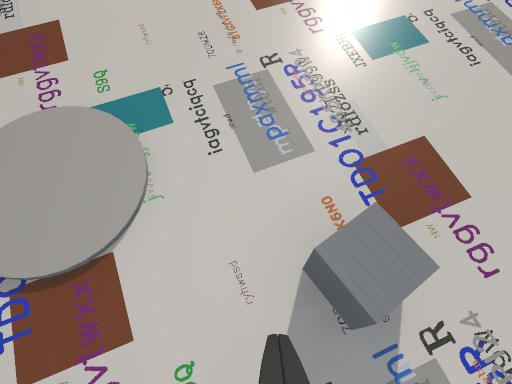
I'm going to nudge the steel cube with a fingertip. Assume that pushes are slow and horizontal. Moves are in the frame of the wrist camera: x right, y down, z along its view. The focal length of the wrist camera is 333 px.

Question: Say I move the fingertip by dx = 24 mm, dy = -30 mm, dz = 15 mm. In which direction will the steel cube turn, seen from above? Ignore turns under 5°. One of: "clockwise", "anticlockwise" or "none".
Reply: clockwise

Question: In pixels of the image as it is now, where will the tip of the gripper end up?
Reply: [328, 258]
